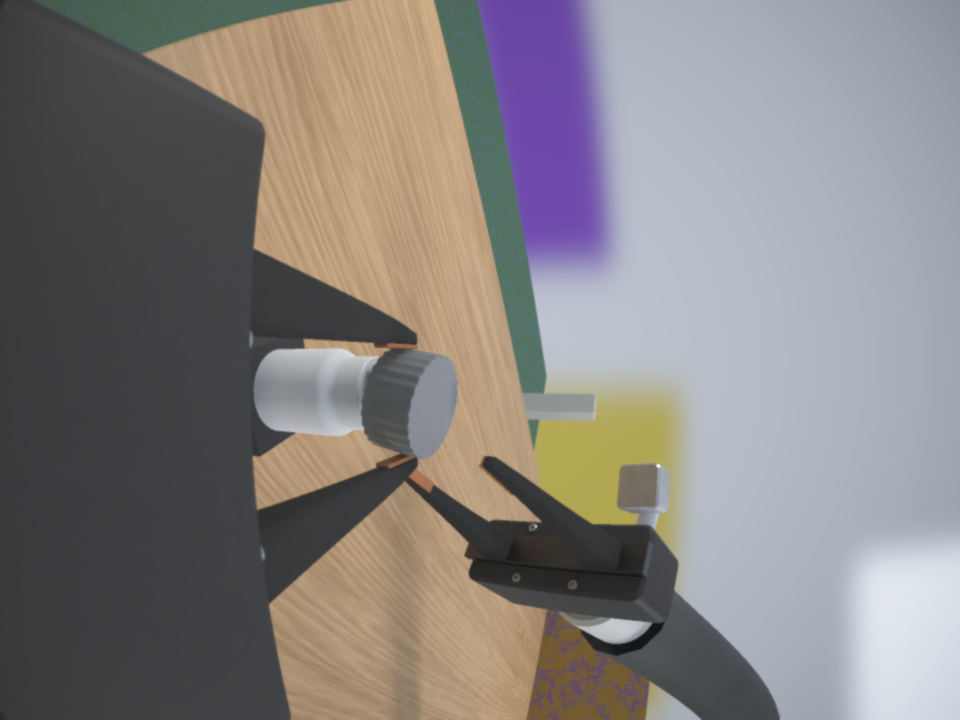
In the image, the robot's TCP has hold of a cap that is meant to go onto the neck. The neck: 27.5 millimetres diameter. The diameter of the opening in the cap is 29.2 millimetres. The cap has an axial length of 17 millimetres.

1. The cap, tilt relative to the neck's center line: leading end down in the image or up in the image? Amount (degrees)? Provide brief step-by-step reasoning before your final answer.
Leading end at [390, 397]
10 mm back along its center line: [415, 403]
If it were straight, that would be at [417, 397]
The difference has a component of 5.3 px down in the image
At about 3.01 px/mm, that's 5.3 / 3.01 = 1.8 mm
Its back end leans asin(1.8 / 10) = 10° that way, so its leading end points up in the image
Answer: Up, 10°
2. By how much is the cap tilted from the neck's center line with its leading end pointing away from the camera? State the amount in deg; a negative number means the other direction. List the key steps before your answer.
If it were straight, the cap would be seen about 62° from end-on
It's seen about 60° from end-on
Its back end leans 62 - 60 = 2° toward the camera, so its leading end points away from the camera
Answer: 2
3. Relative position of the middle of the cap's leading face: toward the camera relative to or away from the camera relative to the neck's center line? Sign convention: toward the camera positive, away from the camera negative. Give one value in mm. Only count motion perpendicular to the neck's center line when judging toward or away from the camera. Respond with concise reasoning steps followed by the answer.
Leading end at [390, 397], neck at [377, 393]
Gap along the axis ≈ 10.1 mm
Pushed straight on, it lands at [365, 396]
Its miss has a component of 11.7 px toward the camera
Scale that way ≈ 1.38 px/mm
Offset = 11.7 / 1.38 = 8.5 mm
Answer: 8.5
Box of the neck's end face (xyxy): [358, 358, 393, 429]
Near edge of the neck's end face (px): [358, 393]
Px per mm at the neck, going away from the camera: 1.3
